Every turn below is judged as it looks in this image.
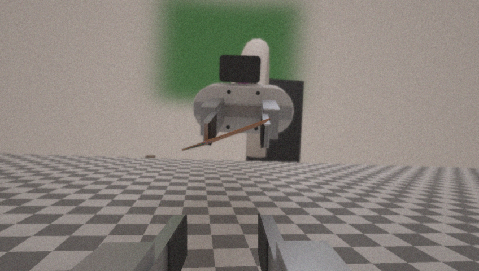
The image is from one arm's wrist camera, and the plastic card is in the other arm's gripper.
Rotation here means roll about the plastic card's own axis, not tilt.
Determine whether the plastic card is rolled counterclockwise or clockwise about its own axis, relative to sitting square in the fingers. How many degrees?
22° counterclockwise

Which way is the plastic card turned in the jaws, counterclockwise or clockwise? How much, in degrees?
22° counterclockwise
